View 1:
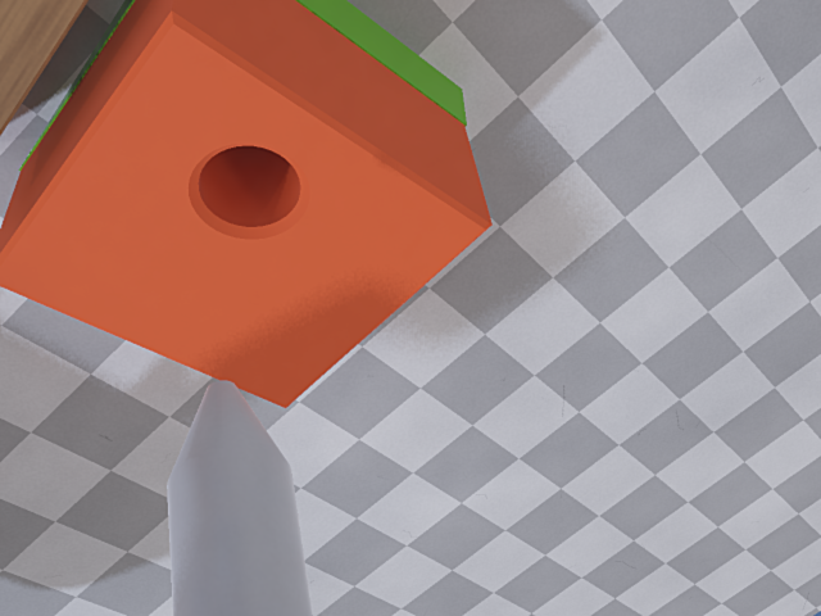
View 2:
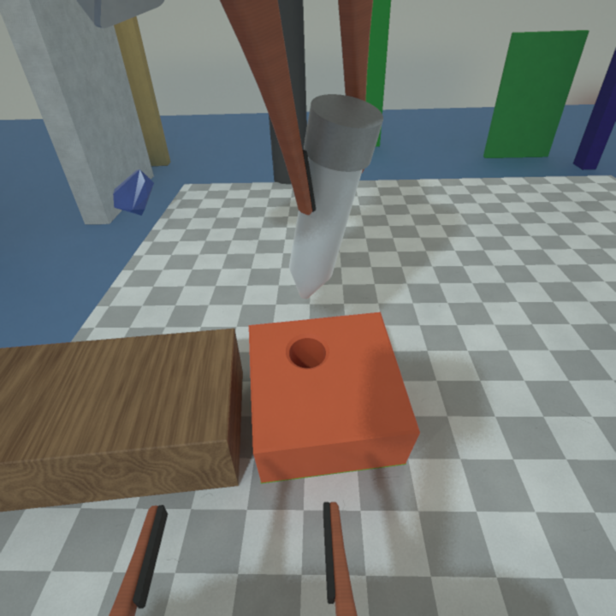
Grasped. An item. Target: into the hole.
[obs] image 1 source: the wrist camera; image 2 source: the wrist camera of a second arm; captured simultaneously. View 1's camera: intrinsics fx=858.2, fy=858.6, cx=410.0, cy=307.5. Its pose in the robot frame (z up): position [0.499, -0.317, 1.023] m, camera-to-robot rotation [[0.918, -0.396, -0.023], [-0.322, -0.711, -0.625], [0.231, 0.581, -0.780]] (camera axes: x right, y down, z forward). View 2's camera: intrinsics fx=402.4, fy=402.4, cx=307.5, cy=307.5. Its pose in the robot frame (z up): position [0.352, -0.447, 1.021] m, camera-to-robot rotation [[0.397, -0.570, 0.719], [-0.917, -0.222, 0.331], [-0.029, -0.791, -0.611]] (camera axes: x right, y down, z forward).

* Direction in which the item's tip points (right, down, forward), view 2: [-0.16, 0.65, 0.74]
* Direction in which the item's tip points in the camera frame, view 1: [-0.21, -0.78, 0.59]
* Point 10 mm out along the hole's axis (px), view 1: (248, 230)
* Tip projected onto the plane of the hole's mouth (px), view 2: (305, 357)
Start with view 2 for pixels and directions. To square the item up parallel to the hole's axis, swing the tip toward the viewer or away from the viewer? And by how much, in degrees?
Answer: Toward, 0.5°
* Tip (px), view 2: (304, 295)
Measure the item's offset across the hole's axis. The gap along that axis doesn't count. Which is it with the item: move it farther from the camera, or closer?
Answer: Move it farther from the camera, 4 mm.
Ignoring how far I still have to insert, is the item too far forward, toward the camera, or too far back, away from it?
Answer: It's too far forward.
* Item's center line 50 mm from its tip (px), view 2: (330, 182)
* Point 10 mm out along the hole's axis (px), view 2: (307, 337)
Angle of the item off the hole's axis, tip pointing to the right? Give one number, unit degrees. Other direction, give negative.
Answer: -9.5
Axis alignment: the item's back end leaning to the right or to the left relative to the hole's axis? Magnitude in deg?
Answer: Right, 9.5°
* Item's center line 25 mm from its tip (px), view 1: (237, 556)
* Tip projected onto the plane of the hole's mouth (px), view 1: (232, 203)
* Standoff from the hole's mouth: 0.042 m
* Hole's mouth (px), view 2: (307, 350)
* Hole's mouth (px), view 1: (249, 193)
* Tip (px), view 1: (221, 388)
